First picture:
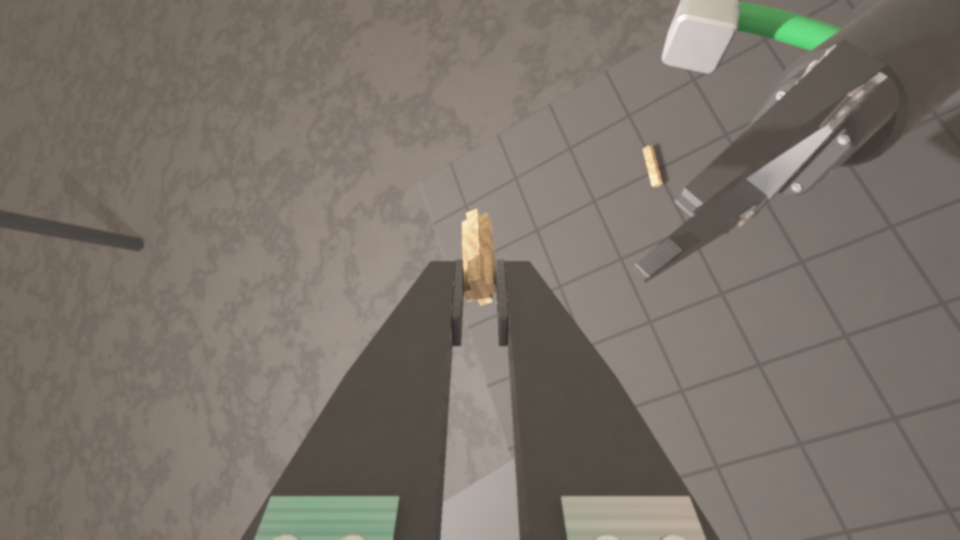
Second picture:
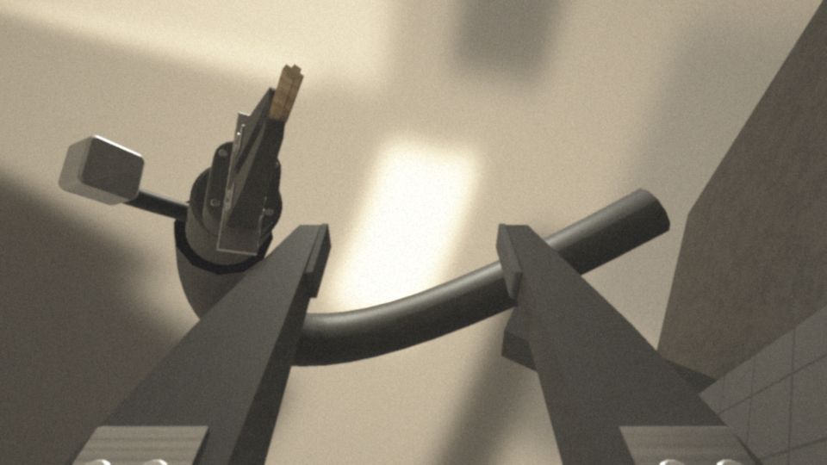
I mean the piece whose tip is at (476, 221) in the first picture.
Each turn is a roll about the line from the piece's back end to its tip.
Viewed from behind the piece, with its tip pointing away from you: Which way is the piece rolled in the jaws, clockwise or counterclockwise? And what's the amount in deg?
22 degrees counterclockwise

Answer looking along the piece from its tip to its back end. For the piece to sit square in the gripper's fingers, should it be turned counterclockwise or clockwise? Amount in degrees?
22 degrees counterclockwise
